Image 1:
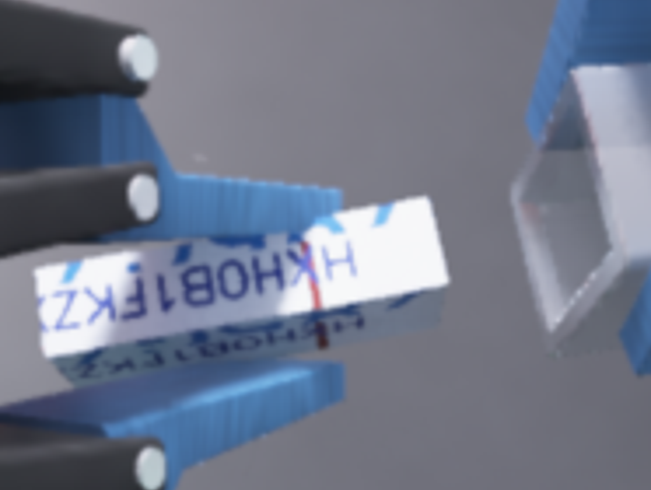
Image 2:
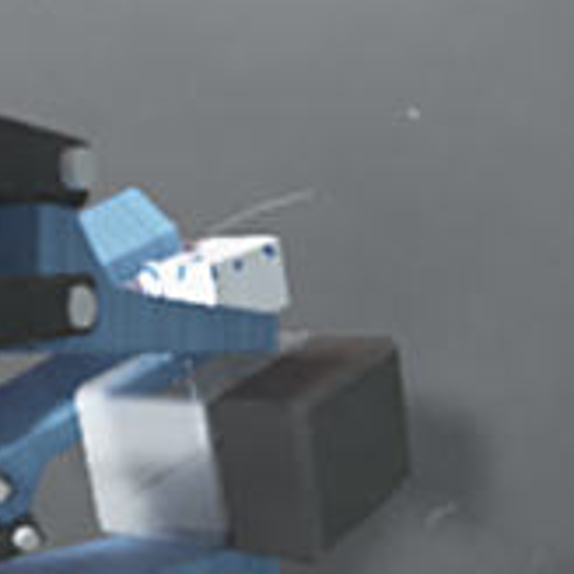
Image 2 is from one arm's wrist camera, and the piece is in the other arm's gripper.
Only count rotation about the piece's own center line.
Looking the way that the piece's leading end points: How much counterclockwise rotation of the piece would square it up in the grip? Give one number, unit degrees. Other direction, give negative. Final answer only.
-24
